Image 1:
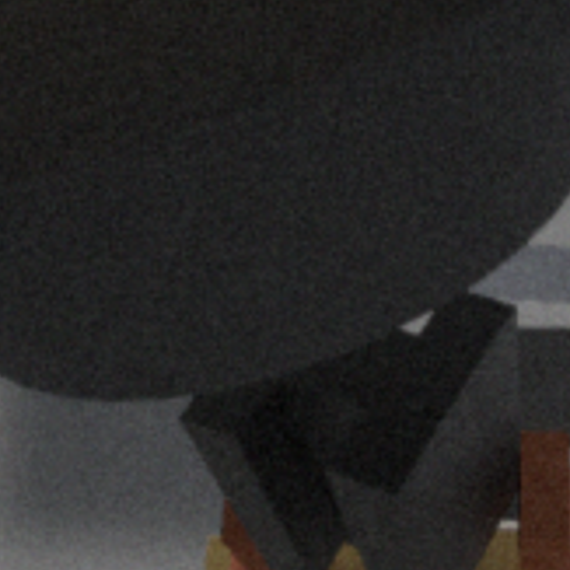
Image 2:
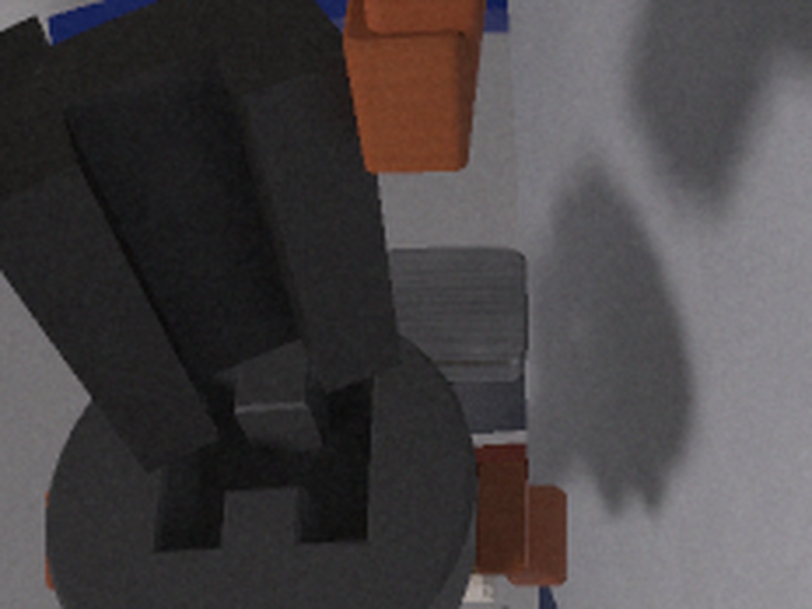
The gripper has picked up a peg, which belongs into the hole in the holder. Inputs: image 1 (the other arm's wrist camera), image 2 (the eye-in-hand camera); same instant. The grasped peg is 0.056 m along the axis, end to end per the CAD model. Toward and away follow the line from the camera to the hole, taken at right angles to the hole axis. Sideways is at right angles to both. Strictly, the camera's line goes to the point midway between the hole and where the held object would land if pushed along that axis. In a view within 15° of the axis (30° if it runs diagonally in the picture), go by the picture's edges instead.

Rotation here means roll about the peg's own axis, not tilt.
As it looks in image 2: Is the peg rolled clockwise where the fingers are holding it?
no

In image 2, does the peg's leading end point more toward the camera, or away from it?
away

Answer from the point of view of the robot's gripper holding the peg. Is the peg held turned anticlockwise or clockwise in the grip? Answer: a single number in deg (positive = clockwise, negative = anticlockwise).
-24

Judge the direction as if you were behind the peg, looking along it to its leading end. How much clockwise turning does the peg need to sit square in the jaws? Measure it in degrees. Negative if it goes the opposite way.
24

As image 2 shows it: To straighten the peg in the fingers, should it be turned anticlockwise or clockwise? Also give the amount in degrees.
clockwise, 24 deg
